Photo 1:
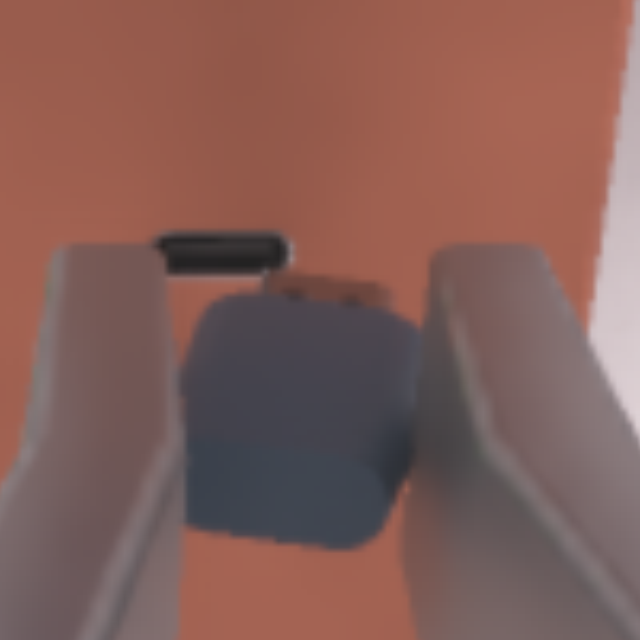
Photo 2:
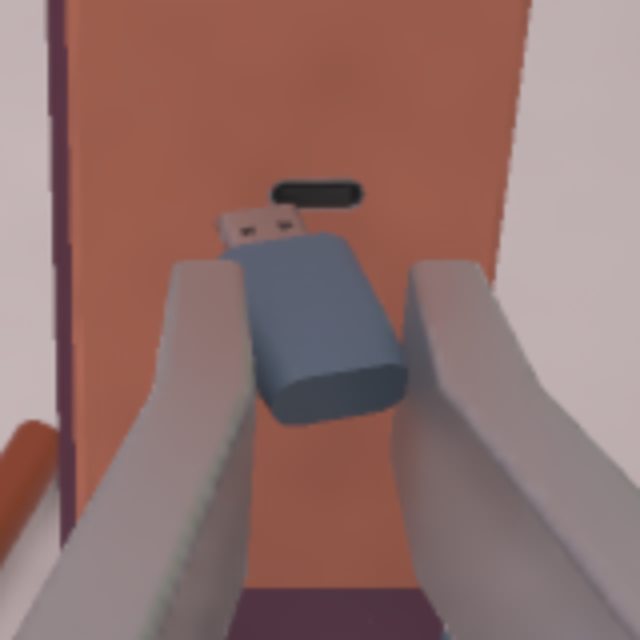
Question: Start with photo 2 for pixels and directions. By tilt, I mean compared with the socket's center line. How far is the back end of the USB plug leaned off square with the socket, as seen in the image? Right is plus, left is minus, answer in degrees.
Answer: 12.2°
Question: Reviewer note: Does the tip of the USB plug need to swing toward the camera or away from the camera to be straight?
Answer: The tip needs to swing 10.1° away from the camera.
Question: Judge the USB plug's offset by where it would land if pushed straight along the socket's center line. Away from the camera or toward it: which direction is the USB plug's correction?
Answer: Away from the camera.
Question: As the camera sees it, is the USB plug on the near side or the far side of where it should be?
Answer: the near side
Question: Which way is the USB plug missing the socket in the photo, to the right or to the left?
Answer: It's missing it to the left.
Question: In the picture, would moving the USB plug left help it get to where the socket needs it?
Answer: No
